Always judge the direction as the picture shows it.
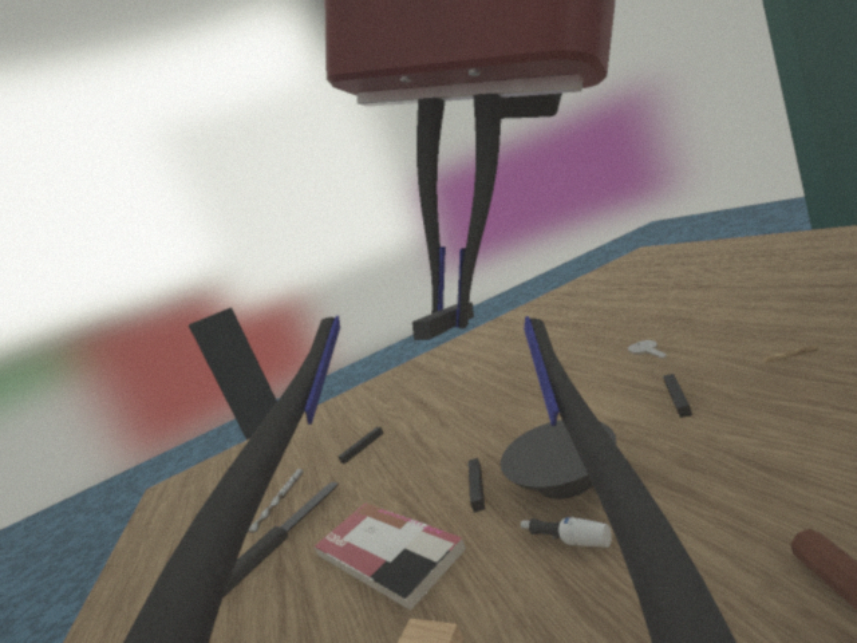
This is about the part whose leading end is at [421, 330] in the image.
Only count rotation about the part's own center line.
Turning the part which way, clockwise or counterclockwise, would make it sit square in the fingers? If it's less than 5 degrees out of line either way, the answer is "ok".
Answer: Clockwise
